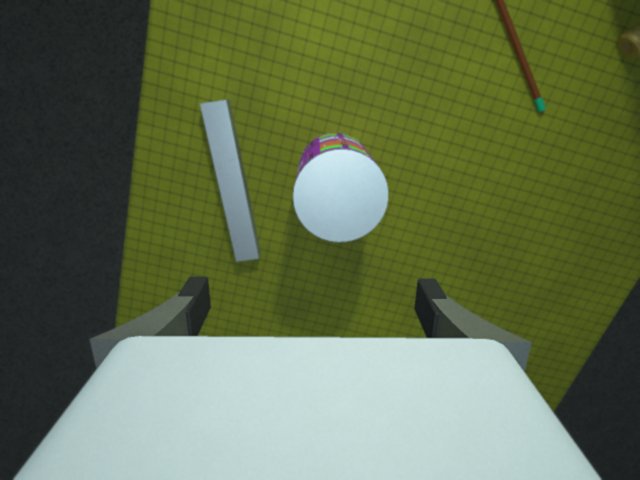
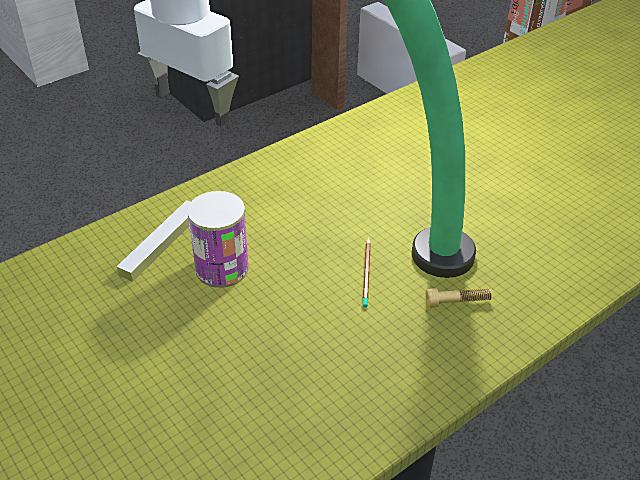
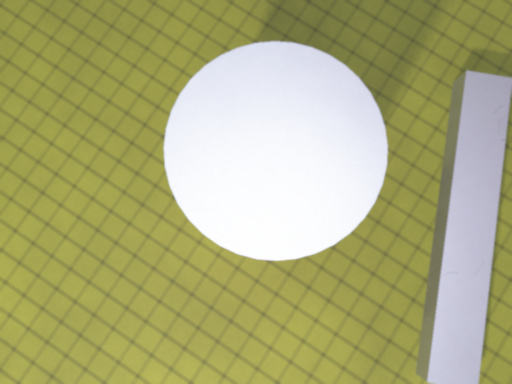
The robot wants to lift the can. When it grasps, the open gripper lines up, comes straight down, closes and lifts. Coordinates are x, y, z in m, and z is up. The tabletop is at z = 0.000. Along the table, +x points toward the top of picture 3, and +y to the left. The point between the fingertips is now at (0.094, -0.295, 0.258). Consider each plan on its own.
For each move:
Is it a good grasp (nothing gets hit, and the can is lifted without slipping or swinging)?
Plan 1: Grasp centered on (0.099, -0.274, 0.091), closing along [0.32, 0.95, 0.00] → Yes.
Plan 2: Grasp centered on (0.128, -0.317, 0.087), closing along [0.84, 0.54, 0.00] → No.
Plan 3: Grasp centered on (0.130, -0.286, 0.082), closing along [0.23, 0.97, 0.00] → No.
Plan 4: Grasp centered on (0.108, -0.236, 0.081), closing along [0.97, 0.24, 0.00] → No.
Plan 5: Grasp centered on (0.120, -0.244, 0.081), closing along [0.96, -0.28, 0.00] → No.
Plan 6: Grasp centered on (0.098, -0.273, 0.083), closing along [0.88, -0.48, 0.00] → Yes.
